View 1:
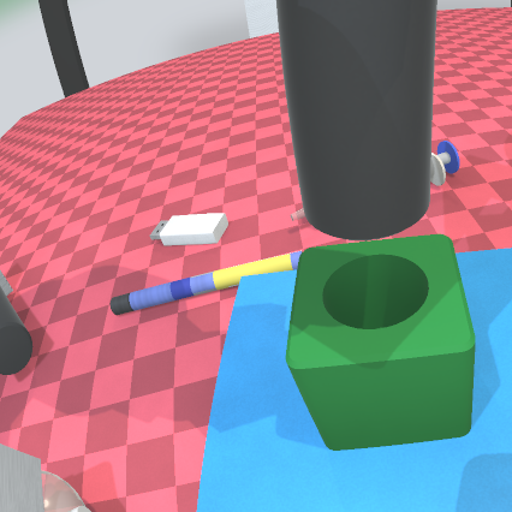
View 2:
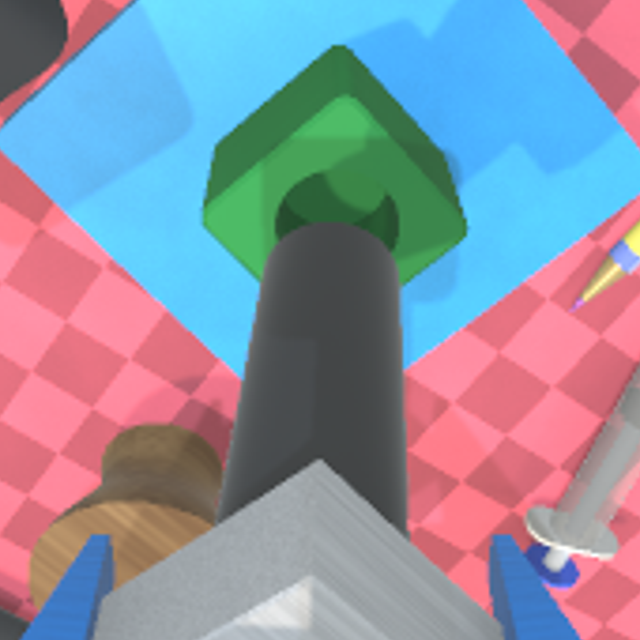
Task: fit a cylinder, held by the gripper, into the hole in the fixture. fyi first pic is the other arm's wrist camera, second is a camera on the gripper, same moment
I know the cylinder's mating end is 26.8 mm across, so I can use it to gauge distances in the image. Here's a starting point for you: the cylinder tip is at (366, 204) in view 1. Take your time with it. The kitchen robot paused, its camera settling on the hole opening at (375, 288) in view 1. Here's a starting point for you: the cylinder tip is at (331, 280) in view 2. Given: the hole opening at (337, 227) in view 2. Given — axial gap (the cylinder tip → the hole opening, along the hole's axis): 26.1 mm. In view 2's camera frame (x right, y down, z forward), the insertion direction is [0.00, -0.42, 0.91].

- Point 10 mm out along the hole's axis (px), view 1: (370, 258)
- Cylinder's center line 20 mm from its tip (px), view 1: (361, 118)
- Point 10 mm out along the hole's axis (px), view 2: (338, 247)
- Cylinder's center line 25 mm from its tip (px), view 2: (326, 348)
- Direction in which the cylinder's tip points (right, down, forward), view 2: [0.06, -0.43, 0.90]
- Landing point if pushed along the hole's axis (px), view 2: (328, 224)
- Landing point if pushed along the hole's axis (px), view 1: (379, 293)
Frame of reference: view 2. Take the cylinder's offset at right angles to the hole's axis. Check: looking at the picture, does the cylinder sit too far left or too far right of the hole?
Too far left
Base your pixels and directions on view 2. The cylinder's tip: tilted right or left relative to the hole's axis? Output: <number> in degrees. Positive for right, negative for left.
3.4
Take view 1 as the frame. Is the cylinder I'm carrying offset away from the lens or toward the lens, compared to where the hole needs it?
It's offset toward the lens.
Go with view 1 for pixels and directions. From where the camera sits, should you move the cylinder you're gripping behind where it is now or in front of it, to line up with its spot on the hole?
Behind
